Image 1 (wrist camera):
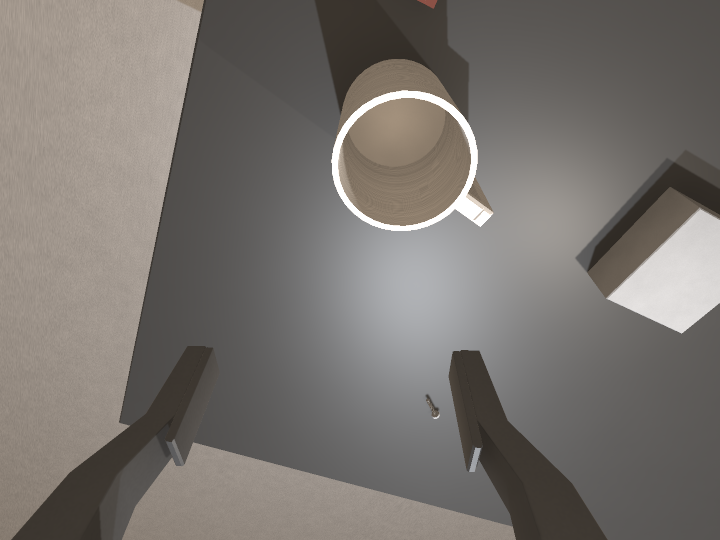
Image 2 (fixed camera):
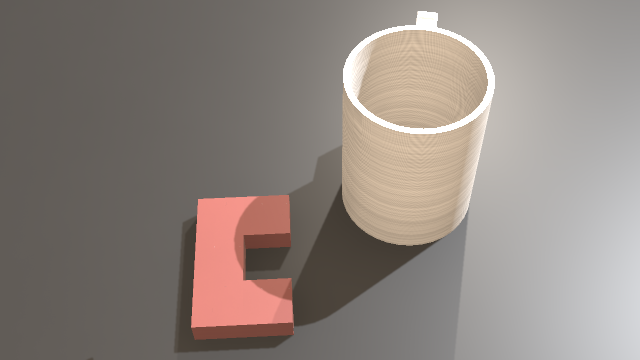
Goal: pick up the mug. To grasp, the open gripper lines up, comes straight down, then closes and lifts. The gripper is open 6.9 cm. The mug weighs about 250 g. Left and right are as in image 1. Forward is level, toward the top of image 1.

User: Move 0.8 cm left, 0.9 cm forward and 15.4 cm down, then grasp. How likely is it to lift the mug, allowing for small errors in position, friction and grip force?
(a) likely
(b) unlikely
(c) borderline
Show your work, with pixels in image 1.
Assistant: Open fingertips: (279, 153) and (397, 153)
Their height above the table: 8.5 cm
Way in: clear.
The fingers overlap it by 1.7 cm from their tips.
Width at the pads: 0.3 cm
Once gripped, the pads press on it head-on.
Weight: about 250 g
Center of mass: (405, 141), 4.3 cm horizontally from the middle of where it's gripped
The pads can hold that.
Answer: a

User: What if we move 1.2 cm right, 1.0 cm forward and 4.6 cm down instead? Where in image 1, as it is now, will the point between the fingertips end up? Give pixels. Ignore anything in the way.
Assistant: (374, 252)

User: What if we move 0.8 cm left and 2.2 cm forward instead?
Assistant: (301, 301)

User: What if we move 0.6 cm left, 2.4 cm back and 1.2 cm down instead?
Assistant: (322, 384)

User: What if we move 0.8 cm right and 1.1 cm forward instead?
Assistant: (359, 333)
